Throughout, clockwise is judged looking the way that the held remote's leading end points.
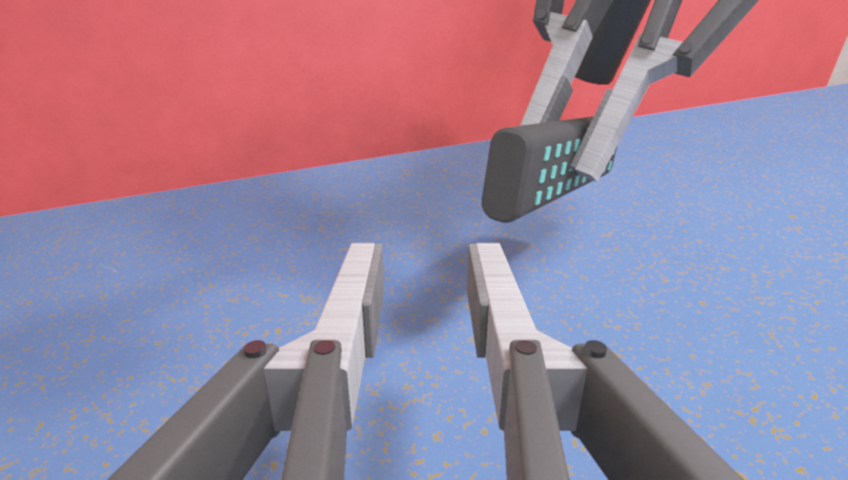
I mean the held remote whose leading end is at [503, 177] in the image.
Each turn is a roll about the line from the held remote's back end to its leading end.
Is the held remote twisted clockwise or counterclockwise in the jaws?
Clockwise
